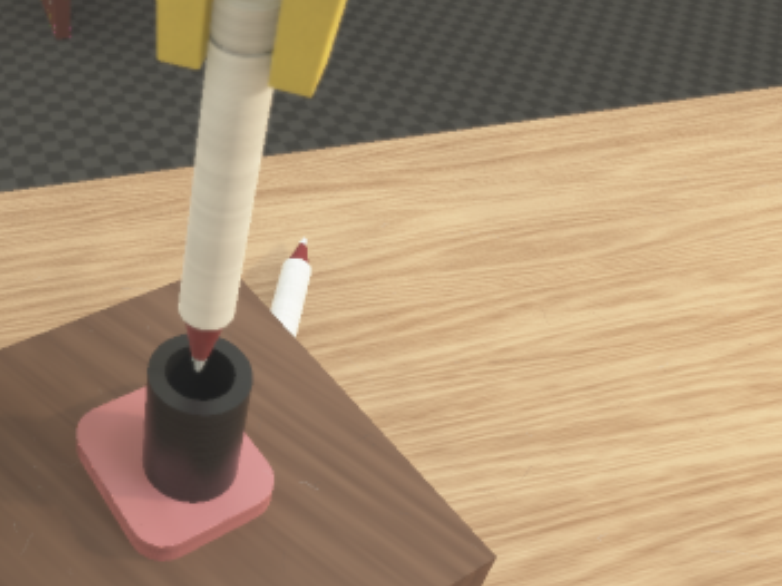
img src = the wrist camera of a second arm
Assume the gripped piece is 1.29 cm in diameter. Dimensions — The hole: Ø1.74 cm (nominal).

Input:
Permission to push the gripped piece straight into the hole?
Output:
Yes. It's lined up and straight, so push it straight in.
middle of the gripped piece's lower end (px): (197, 369)
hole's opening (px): (200, 372)
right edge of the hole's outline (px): (235, 376)
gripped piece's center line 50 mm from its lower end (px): (219, 214)
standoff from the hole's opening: 1.8 mm
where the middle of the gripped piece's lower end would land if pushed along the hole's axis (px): (197, 374)
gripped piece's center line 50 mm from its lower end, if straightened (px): (215, 212)
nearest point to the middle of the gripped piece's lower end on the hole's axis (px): (200, 367)
